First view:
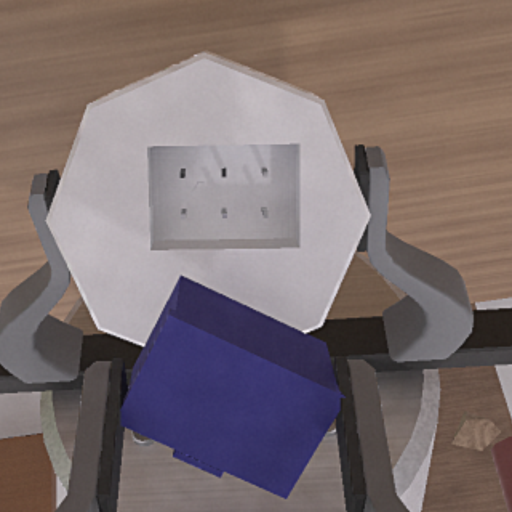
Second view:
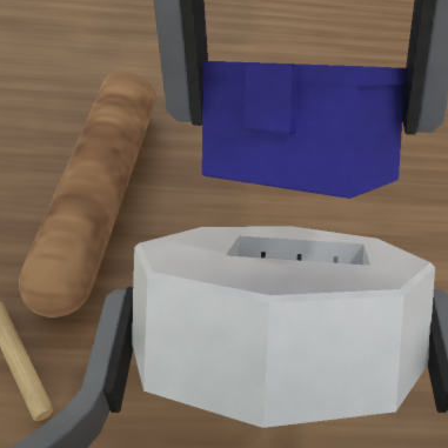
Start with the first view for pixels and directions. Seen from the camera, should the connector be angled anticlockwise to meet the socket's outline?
Yes
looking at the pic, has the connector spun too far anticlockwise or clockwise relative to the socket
clockwise
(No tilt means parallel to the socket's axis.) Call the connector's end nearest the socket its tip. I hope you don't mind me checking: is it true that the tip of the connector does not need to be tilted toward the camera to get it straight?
Yes
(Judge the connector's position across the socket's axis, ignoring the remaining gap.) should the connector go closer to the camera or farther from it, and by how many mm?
closer to the camera, 18.3 mm
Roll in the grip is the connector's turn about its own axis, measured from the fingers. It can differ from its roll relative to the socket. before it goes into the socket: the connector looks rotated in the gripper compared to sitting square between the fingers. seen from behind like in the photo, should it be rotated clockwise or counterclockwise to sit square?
counterclockwise
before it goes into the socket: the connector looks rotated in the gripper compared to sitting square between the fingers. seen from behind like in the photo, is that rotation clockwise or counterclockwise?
clockwise
